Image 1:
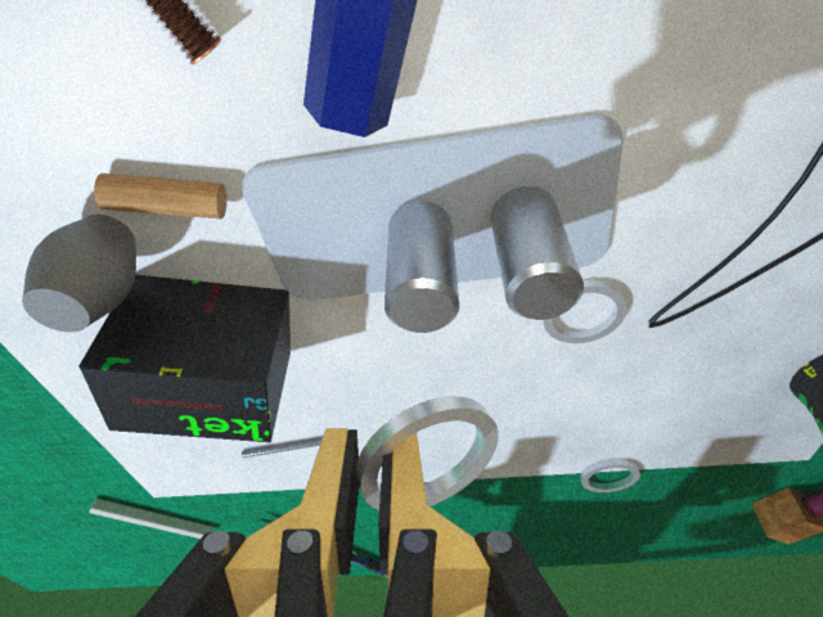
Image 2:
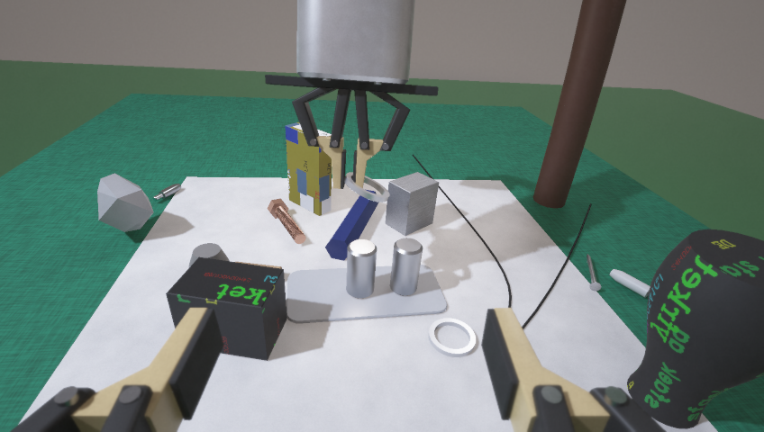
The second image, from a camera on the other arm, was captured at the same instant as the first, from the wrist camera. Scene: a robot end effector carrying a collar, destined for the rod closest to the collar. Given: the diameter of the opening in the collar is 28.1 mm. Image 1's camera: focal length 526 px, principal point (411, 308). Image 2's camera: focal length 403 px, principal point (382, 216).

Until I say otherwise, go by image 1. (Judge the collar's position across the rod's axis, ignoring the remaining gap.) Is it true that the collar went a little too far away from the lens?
No
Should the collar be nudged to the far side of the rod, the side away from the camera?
Yes
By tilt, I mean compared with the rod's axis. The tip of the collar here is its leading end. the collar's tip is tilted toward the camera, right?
no
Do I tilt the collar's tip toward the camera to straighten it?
Yes.
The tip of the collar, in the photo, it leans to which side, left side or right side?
left
